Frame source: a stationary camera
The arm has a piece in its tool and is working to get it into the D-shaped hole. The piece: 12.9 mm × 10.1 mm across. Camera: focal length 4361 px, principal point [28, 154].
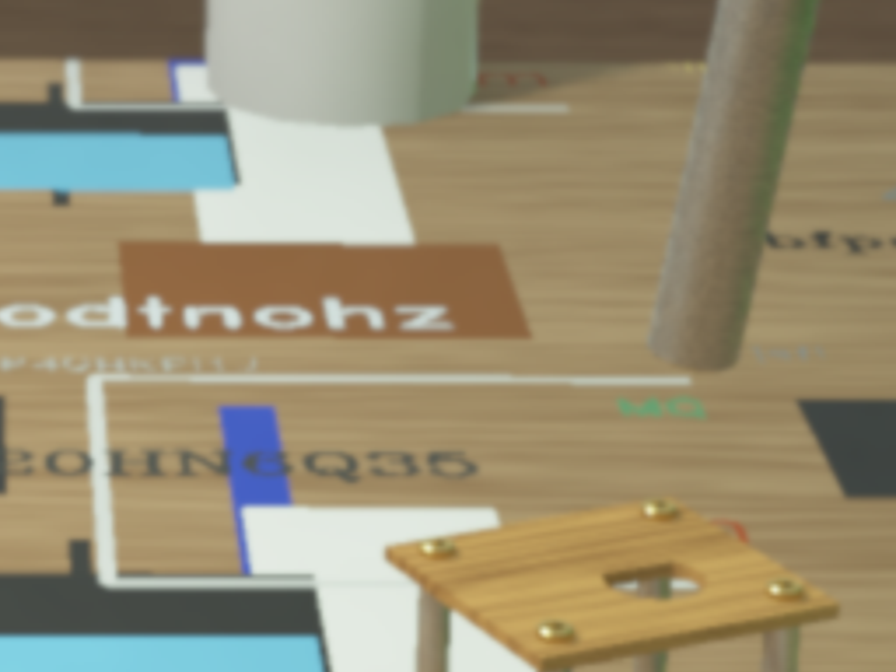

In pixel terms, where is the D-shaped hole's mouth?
[654, 579]

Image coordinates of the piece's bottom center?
[692, 353]

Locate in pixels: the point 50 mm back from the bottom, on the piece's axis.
[764, 23]

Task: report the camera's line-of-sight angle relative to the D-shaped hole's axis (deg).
68 deg

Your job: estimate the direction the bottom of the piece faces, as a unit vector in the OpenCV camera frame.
[-0.13, 0.91, 0.40]

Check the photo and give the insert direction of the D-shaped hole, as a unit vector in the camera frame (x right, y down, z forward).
[-0.01, 0.96, 0.29]

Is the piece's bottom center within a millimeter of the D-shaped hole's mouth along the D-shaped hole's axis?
no

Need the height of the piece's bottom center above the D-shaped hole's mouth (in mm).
32.9 mm

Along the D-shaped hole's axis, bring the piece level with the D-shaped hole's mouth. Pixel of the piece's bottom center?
[679, 573]

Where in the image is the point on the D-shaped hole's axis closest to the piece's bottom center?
[666, 358]

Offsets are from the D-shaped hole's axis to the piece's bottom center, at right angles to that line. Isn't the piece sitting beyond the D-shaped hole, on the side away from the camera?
Yes

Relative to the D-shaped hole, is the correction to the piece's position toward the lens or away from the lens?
Toward the lens

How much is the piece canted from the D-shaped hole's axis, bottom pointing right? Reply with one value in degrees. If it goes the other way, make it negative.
-8

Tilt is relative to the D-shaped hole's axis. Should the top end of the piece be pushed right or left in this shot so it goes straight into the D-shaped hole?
Left.

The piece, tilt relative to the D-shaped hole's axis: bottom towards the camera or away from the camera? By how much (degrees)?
away, 6 deg

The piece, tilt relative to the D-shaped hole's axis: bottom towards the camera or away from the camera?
away

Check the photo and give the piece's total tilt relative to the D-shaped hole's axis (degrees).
10 deg
